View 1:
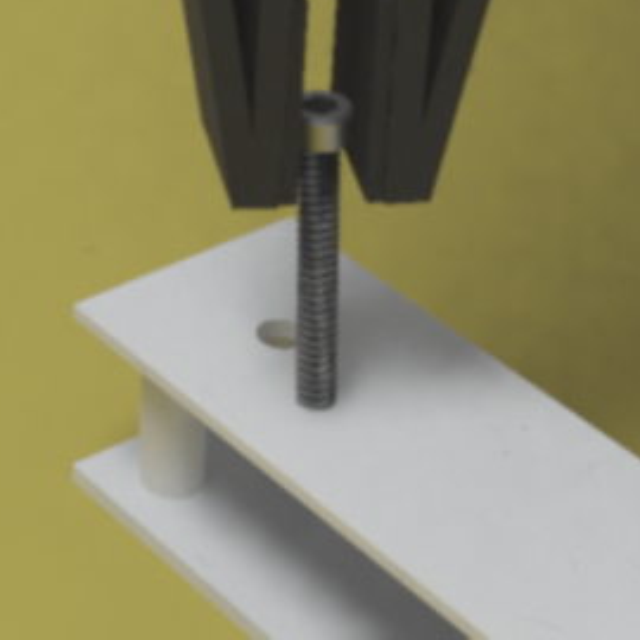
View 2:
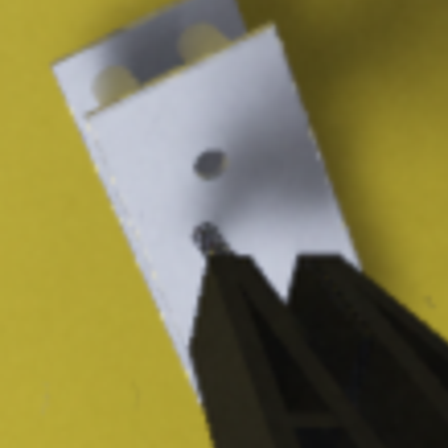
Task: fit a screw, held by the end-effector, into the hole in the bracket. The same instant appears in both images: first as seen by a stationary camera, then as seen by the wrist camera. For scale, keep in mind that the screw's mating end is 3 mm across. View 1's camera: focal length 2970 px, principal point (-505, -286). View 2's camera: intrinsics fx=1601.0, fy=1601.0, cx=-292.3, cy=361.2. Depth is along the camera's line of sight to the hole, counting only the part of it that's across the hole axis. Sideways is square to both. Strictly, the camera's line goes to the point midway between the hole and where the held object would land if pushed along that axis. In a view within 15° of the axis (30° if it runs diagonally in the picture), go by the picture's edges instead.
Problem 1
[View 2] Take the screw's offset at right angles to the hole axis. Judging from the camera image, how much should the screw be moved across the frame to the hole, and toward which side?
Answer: 4.9 mm toward the right

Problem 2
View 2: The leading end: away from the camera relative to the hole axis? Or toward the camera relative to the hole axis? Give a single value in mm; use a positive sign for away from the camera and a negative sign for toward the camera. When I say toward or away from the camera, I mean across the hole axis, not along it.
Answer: 6.8

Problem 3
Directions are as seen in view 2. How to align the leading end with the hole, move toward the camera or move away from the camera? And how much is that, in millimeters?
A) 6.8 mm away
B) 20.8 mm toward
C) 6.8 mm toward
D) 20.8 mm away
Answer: C

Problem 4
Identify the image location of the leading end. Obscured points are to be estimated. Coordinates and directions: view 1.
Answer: (315, 401)

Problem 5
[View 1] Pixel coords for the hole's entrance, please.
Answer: (281, 334)

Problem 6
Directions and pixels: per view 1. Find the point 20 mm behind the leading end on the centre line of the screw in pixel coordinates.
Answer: (319, 162)

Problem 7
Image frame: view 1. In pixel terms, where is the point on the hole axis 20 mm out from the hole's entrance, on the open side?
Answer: (290, 105)

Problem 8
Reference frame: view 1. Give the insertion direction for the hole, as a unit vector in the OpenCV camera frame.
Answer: [0.07, 0.91, 0.41]

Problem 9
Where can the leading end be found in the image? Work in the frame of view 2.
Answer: (203, 233)

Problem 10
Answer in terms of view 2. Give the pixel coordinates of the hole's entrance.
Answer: (210, 164)

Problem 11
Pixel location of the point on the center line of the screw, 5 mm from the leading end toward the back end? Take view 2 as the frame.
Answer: (217, 253)

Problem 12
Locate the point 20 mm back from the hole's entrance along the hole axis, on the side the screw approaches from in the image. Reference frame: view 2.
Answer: (274, 247)

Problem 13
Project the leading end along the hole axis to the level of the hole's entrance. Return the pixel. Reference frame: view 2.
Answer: (203, 233)

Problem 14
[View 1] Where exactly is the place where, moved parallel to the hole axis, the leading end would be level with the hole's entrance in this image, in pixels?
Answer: (315, 403)

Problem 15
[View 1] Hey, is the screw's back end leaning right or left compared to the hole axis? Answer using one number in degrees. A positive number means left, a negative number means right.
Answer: 1
